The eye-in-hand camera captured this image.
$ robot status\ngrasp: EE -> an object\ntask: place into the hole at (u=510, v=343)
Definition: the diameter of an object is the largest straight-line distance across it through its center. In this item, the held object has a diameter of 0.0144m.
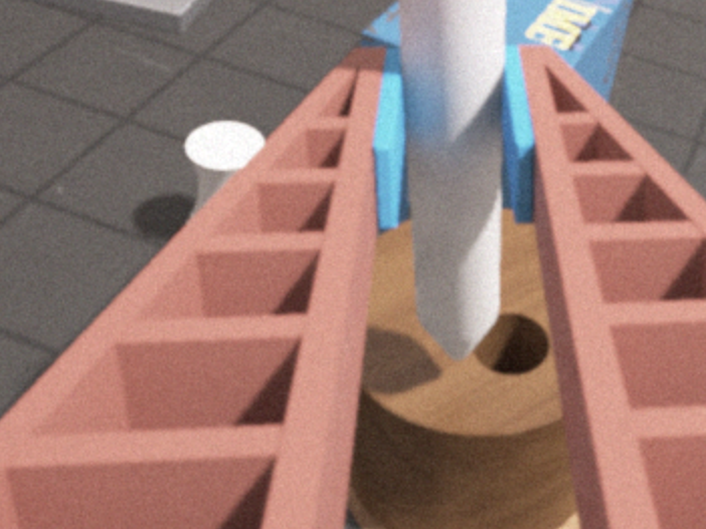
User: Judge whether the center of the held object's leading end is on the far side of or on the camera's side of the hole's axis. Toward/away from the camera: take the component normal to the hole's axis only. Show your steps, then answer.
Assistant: Tip at [458, 352], hole at [510, 343]
Gap along the axis ≈ 8.2 mm
Pushed straight in, it lands at [457, 379]
Its miss has a component of 39.6 px towards the camera
Scale that way ≈ 4.23 px/mm
Offset = 39.6 / 4.23 = 9.4 mm
Answer: camera's side
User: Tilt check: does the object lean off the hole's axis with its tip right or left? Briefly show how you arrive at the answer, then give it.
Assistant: Tip at [458, 352]
50 mm back along its center line: [454, 155]
If it were straight, that would be at [467, 147]
The difference has a component of 12.3 px left
At about 6.5 px/mm, that's 12.3 / 6.5 = 1.9 mm
Its tail end leans asin(1.9 / 50) = 2° that way, so its tip points right
Answer: right
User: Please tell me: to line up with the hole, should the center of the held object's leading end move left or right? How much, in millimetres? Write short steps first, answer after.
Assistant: Tip at [458, 352], hole at [510, 343]
Gap along the axis ≈ 8.2 mm
Pushed straight in, it lands at [457, 379]
Its miss has a component of 51.0 px left
Scale that way ≈ 5.2 px/mm
Offset = 51.0 / 5.2 = 9.8 mm
Answer: 9.8 mm right
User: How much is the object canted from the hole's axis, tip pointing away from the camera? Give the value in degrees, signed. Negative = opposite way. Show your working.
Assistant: If it were straight, the object would be seen about 38° from end-on
It's seen about 36° from end-on
Its tail end leans 38 - 36 = 2° towards the camera, so its tip points away from the camera
Answer: 2
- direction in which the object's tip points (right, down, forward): [-0.04, 0.76, 0.65]
